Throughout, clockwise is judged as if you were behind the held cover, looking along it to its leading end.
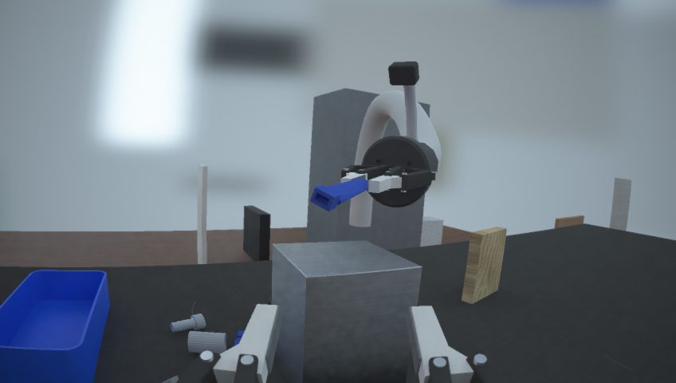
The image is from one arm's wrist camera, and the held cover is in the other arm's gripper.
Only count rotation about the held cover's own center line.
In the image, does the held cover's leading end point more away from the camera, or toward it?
toward
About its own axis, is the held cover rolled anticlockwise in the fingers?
yes
